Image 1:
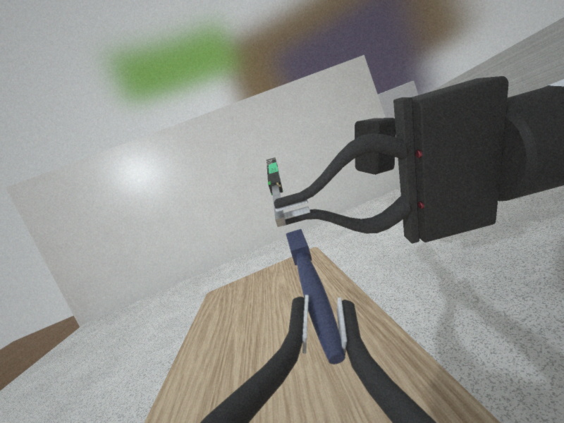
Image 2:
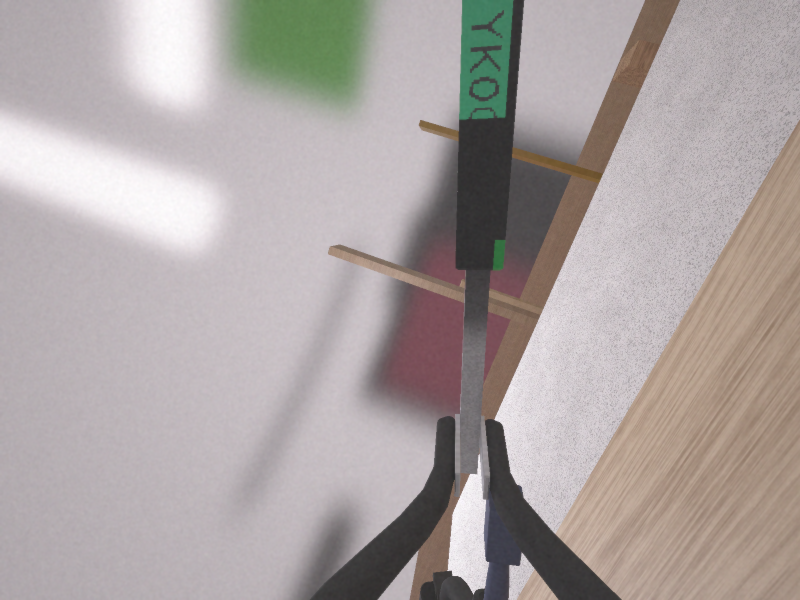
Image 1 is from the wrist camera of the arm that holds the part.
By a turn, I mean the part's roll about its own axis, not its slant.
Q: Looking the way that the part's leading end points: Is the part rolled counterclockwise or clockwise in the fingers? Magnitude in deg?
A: 14 degrees counterclockwise
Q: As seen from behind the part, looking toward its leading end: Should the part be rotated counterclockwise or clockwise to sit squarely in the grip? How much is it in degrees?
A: 14 degrees clockwise
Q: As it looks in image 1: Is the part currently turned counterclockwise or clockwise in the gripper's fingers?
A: counterclockwise
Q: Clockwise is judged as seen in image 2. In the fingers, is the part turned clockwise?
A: yes
